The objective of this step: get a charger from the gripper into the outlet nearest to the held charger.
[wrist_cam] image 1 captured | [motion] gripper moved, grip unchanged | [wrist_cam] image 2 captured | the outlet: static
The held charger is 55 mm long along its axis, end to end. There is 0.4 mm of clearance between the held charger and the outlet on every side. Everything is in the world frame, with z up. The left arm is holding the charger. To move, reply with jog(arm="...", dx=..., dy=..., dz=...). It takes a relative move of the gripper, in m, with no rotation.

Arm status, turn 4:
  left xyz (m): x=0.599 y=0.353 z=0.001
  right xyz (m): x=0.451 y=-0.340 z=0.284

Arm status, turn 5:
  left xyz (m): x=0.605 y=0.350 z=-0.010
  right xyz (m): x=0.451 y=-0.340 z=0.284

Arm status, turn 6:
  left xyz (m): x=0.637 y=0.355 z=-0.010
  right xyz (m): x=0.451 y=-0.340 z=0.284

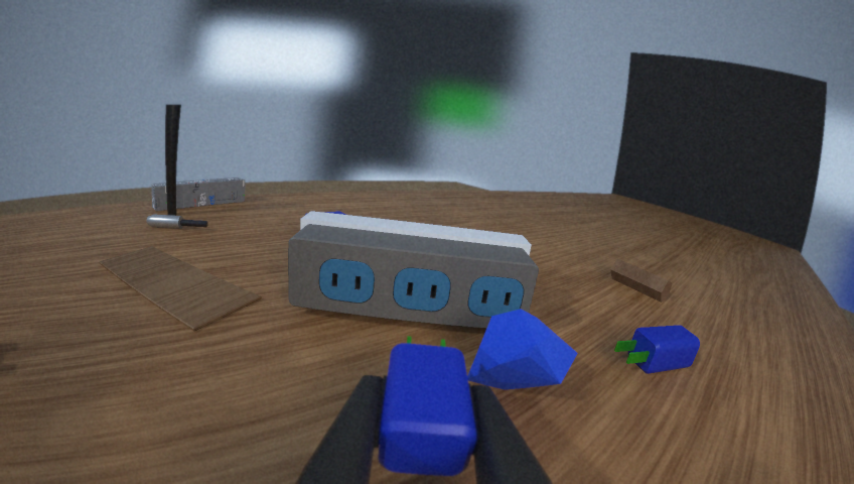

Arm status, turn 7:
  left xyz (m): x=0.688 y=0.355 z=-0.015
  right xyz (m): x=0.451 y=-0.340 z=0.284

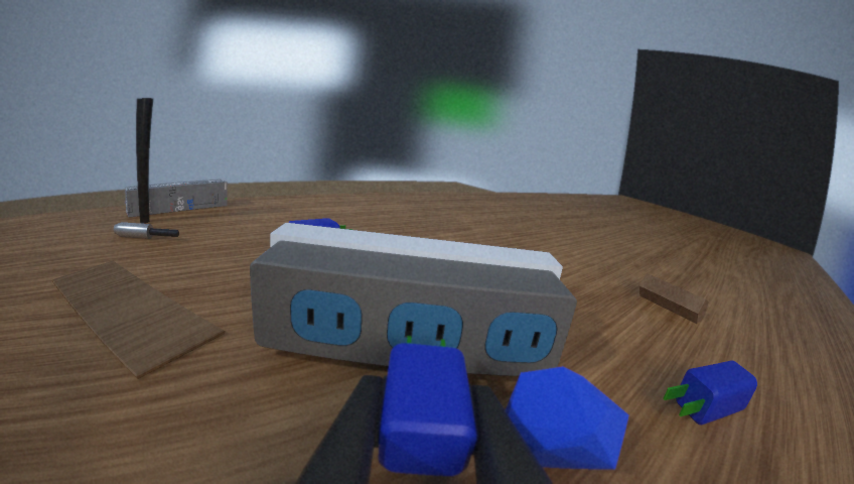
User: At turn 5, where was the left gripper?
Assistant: x=0.605 y=0.350 z=-0.010
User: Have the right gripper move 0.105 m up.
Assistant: jog(arm="right", dx=0.000, dy=0.000, dz=0.105)
